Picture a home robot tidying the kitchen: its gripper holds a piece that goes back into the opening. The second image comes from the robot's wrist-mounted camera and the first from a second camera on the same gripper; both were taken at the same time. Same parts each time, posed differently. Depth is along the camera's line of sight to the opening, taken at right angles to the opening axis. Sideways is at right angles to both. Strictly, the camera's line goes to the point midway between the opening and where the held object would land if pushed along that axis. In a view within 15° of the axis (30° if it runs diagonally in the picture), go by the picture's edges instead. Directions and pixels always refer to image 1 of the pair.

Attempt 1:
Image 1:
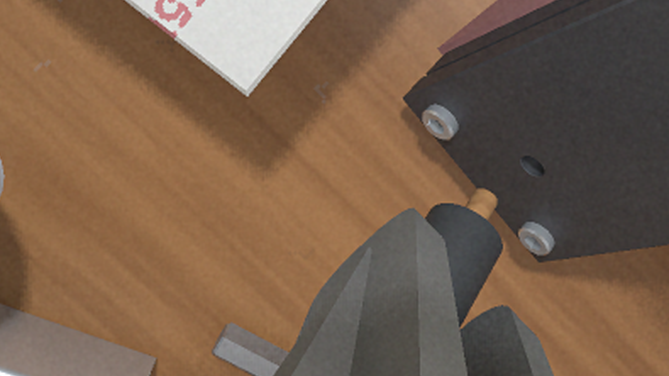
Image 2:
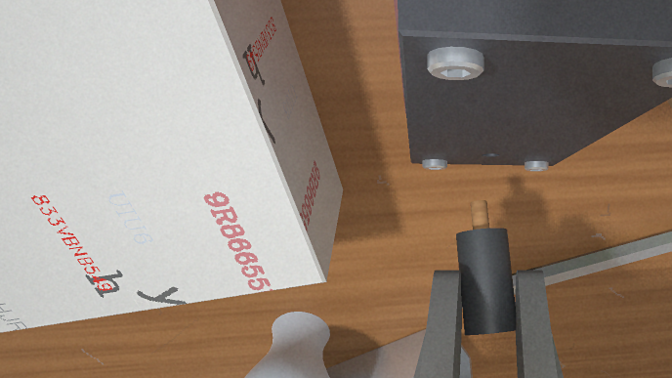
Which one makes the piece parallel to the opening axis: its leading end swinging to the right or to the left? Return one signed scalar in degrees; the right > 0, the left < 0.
7
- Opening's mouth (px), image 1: [532, 166]
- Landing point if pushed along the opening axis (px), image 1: [525, 150]
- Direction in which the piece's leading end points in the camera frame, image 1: [0.46, -0.65, 0.60]

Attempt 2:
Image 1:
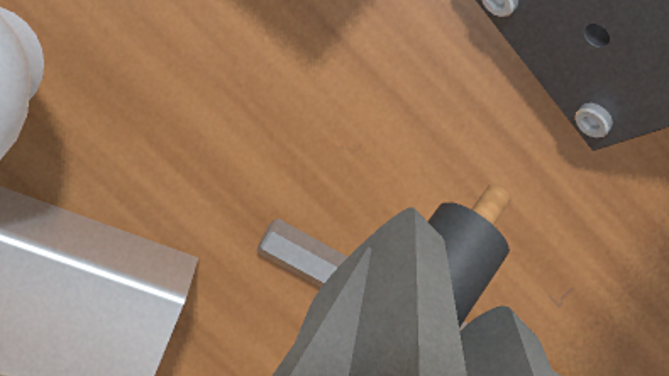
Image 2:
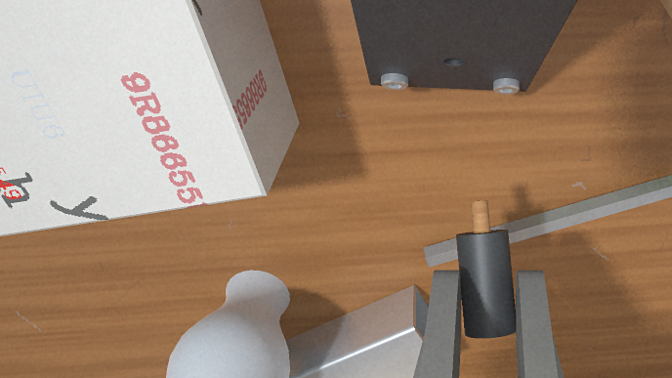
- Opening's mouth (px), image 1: [596, 35]
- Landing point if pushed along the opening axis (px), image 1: [588, 79]
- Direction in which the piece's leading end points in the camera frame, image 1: [0.55, -0.70, 0.44]
